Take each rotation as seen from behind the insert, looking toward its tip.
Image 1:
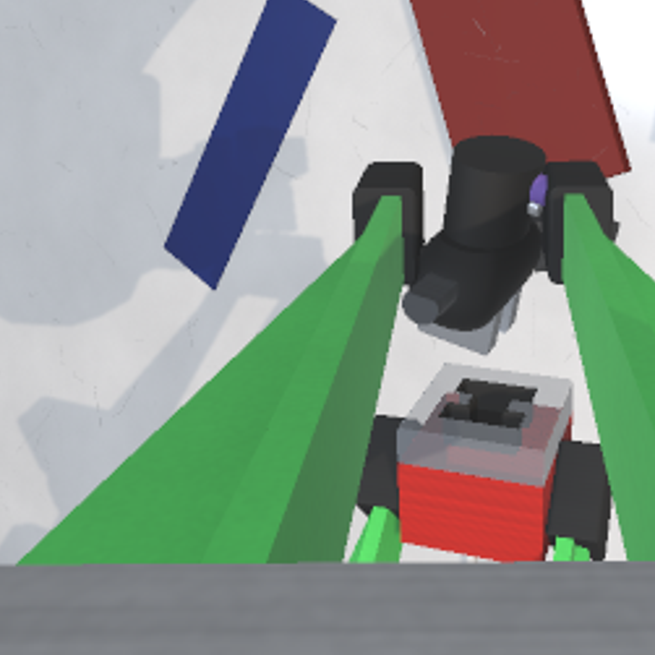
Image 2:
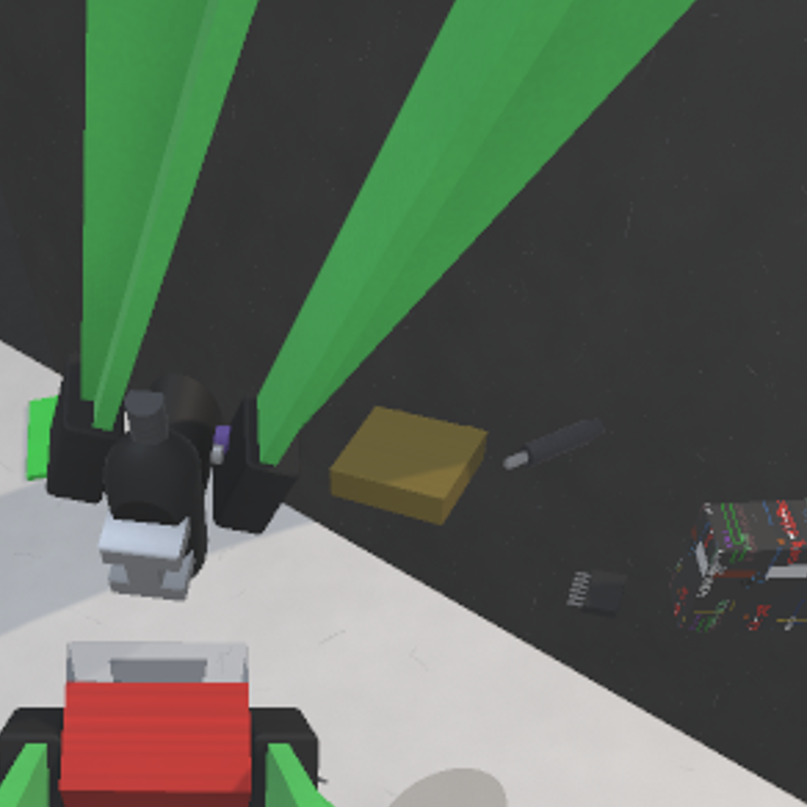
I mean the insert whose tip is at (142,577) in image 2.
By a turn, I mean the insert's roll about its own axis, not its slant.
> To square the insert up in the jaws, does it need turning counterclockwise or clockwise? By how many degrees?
22.5° counterclockwise
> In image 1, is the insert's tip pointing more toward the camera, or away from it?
Away
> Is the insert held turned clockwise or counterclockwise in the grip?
Clockwise
